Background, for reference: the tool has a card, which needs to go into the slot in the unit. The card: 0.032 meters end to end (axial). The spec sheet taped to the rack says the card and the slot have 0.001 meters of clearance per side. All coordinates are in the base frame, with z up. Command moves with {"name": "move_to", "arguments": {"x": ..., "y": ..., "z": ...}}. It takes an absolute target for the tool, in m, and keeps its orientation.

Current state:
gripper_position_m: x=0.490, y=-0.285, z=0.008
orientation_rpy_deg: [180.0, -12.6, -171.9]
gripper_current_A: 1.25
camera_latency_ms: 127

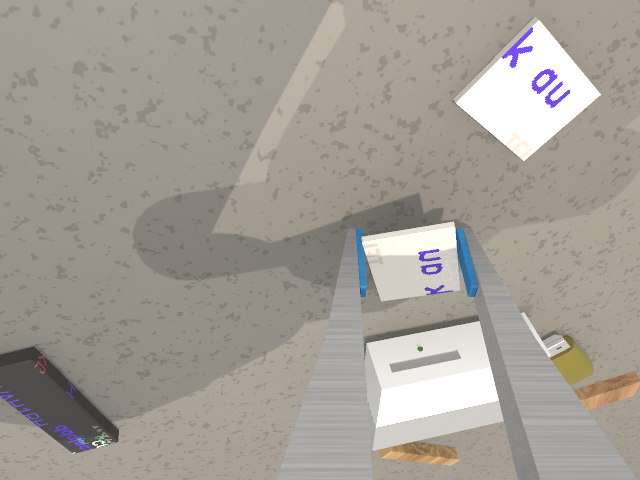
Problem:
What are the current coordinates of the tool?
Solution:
x=0.490, y=-0.285, z=0.008
